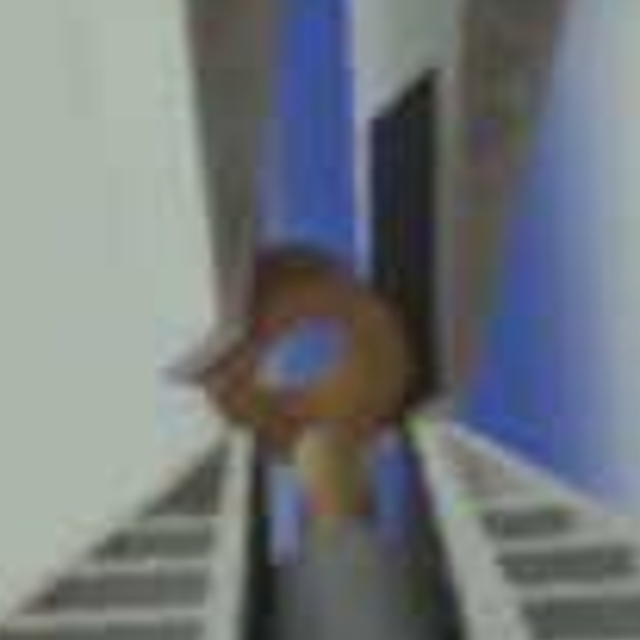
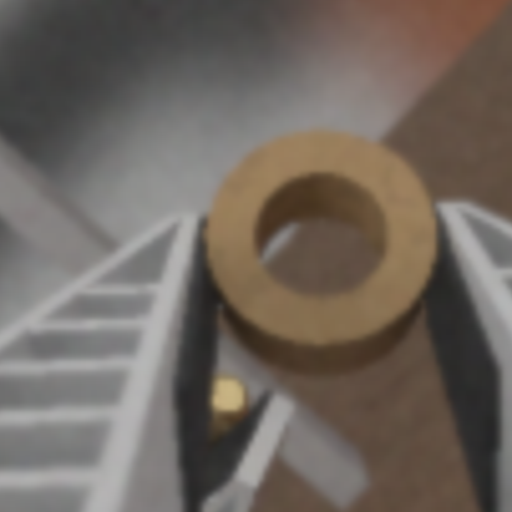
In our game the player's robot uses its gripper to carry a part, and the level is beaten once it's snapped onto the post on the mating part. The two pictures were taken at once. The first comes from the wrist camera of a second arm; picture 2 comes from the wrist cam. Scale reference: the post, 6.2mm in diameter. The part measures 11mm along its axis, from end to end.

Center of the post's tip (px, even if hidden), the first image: (331, 453)
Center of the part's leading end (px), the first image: (314, 378)
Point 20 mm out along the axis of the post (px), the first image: (324, 391)
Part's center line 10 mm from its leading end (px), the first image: (283, 338)
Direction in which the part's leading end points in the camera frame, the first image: [0.34, 0.53, -0.77]
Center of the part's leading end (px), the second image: (321, 276)
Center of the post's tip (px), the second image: (227, 395)
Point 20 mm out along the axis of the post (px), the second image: (283, 335)
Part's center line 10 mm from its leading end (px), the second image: (321, 237)
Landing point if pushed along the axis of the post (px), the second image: (227, 380)
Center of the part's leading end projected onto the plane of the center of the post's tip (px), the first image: (323, 472)
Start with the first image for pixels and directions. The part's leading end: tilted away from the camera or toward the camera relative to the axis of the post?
Away
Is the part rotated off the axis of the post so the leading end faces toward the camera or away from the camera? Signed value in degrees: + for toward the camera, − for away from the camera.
-13
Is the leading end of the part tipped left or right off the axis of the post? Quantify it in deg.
Right, 16°
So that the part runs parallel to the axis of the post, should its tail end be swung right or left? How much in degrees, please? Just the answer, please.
Right, 16°
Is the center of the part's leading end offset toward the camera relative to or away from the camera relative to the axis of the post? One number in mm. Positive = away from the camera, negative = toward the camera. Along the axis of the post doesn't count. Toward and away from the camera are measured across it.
2
